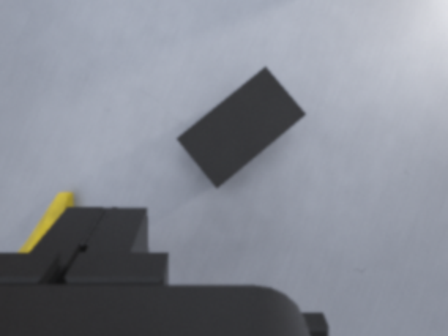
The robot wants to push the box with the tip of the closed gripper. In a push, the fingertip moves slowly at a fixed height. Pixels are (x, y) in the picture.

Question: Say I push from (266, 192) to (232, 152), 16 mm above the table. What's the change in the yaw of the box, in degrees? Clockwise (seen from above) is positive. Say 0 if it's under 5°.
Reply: 33
